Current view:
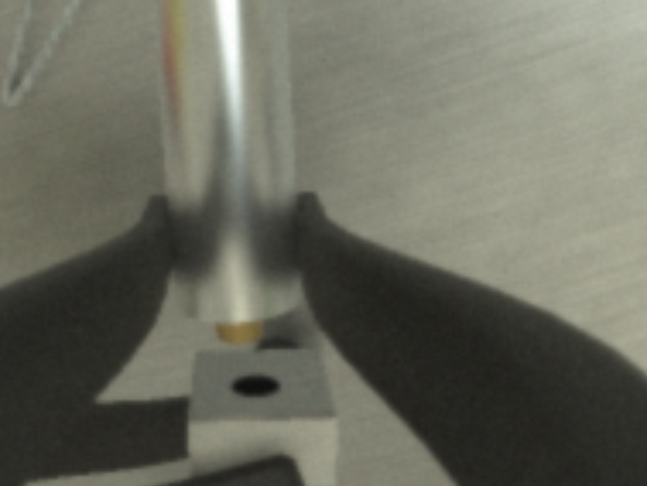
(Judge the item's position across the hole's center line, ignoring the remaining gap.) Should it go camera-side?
No.
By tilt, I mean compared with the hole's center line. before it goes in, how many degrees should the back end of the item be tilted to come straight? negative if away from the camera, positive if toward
+3°
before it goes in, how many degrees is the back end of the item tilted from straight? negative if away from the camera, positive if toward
-3°
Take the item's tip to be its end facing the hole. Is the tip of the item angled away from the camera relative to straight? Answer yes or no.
no
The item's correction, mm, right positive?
3 mm
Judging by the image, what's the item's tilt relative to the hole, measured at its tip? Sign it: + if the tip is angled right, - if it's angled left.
2°
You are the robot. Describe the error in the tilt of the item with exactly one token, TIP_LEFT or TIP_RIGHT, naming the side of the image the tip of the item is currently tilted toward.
TIP_RIGHT
